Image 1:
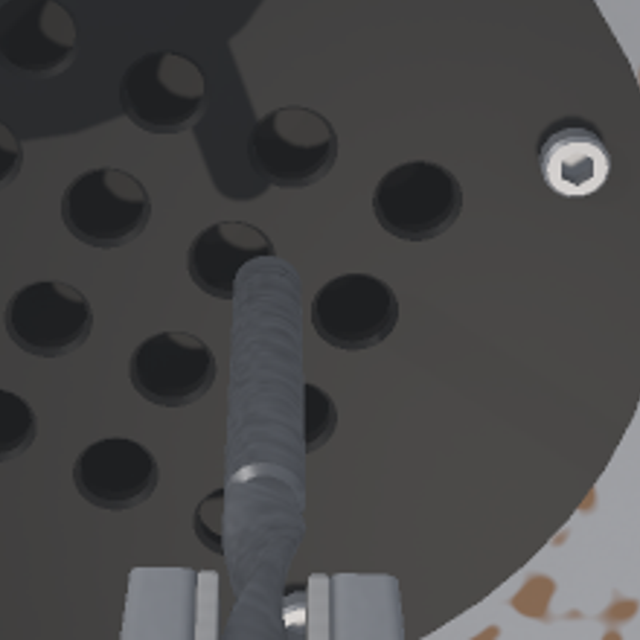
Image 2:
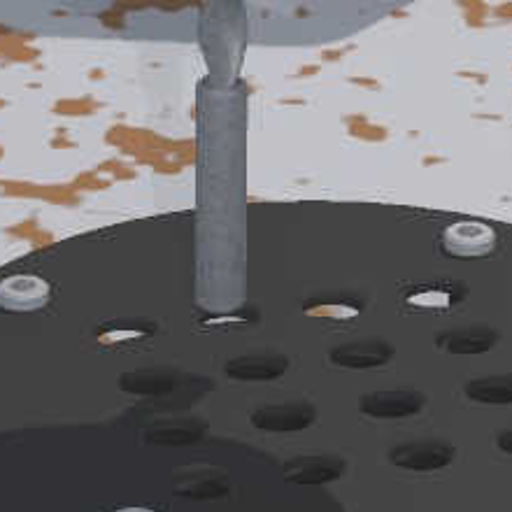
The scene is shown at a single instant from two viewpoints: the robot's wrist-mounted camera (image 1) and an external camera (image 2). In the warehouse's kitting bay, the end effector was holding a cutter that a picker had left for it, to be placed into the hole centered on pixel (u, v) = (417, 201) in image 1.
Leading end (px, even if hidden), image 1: [267, 282]
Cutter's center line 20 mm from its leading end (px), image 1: [265, 426]
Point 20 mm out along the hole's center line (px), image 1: [451, 331]
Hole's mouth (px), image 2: [123, 329]
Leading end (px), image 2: [220, 303]
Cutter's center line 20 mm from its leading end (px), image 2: [221, 150]
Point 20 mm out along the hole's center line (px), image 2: [119, 174]
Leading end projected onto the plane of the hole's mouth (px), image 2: [221, 362]
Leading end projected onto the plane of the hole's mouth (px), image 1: [263, 235]
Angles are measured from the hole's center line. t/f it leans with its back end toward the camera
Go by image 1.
true
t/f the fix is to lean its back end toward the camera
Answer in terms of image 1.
false
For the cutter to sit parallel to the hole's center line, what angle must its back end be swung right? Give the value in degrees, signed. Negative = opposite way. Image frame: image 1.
3
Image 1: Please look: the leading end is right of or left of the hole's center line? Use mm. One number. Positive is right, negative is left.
-14
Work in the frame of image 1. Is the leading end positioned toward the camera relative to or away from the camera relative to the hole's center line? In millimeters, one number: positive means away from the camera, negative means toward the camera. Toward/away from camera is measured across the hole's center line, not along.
1
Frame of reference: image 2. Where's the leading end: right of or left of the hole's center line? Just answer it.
Right
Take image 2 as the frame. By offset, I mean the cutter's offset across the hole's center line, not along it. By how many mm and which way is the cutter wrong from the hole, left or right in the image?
11 mm right
